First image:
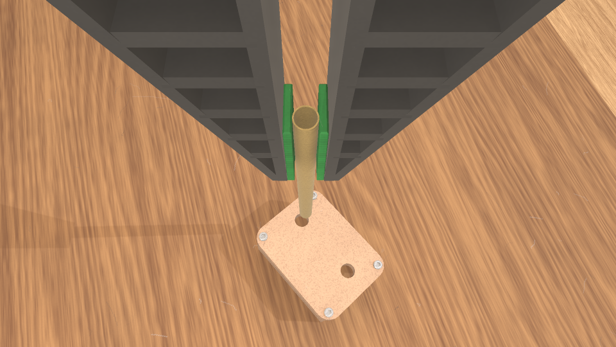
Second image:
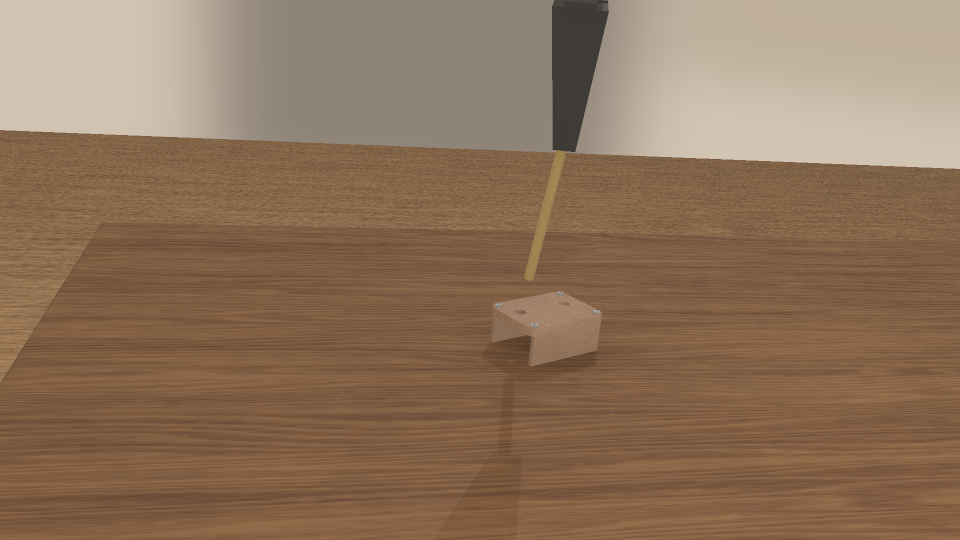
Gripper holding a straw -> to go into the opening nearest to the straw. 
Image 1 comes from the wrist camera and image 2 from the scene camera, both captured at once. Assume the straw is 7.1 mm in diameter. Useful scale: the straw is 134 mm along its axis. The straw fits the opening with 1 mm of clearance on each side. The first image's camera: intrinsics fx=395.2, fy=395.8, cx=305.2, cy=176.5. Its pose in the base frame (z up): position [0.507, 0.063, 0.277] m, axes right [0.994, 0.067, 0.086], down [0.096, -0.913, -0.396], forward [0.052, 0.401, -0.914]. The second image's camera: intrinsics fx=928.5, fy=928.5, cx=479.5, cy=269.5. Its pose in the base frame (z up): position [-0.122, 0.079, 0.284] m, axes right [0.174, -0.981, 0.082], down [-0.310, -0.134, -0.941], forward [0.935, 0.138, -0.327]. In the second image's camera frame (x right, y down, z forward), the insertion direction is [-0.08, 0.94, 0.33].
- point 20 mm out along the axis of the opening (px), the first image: [304, 210]
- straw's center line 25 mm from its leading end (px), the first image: [305, 203]
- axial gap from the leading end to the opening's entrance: 27.2 mm

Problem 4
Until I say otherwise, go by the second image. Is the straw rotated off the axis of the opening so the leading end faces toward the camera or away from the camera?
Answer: away

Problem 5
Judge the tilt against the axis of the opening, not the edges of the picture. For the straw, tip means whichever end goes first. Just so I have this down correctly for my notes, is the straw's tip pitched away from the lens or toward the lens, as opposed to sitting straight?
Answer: Away
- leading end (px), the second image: [528, 278]
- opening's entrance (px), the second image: [520, 312]
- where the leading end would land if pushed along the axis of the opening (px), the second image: [525, 312]

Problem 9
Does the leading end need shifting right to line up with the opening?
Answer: no

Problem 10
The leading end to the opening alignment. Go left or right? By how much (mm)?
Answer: 3.7 mm left
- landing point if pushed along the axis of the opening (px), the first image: [302, 225]
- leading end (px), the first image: [305, 212]

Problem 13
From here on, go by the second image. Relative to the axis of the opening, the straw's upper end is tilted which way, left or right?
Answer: right
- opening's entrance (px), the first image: [301, 220]
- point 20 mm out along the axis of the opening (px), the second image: [522, 287]
